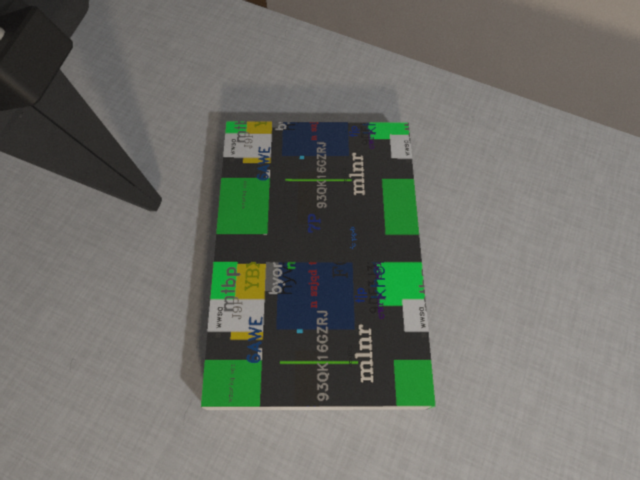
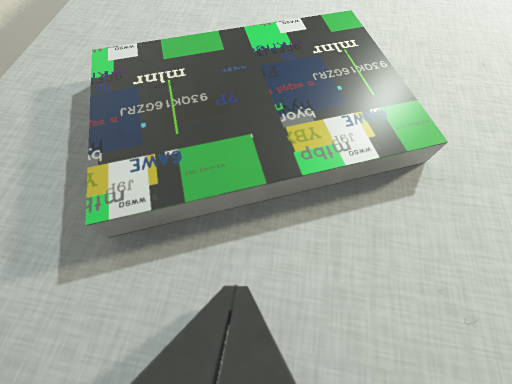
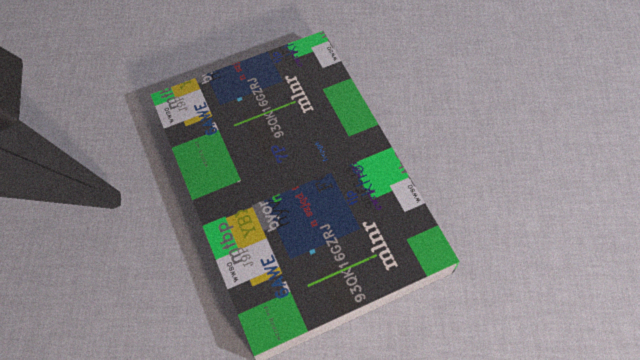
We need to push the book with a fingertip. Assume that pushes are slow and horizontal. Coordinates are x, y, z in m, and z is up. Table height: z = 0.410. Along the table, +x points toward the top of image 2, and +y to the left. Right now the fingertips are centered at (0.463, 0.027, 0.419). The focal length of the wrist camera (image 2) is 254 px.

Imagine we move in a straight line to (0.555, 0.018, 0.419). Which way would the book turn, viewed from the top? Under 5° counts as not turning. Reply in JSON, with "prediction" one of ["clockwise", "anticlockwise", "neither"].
{"prediction": "neither"}

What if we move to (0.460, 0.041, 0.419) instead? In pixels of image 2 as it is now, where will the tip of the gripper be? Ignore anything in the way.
(209, 298)

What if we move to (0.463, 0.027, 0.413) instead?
(236, 291)

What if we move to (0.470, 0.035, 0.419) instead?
(220, 277)
